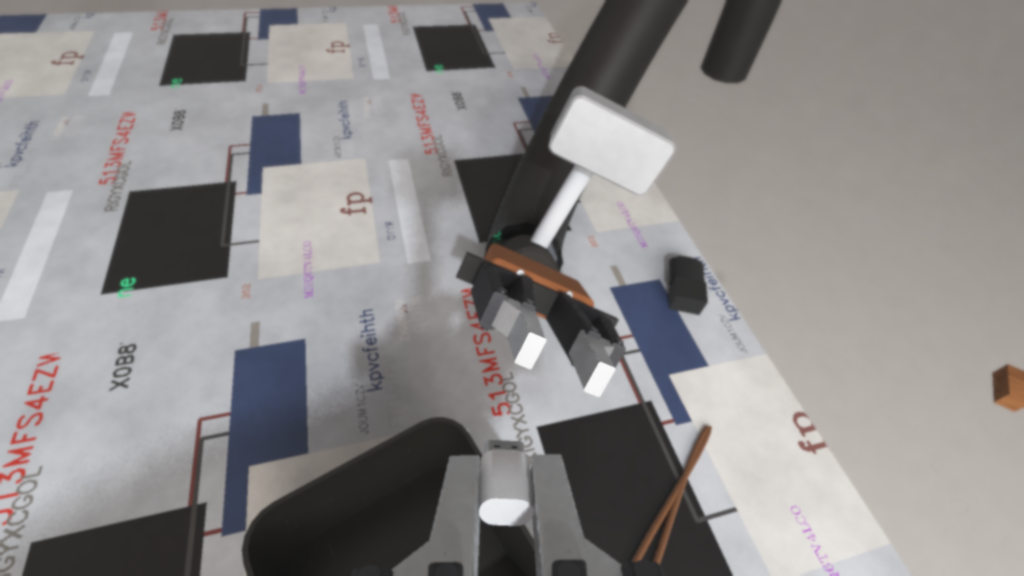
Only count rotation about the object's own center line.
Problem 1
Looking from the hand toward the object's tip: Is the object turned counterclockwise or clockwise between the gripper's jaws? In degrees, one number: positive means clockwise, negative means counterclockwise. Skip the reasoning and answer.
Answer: 5
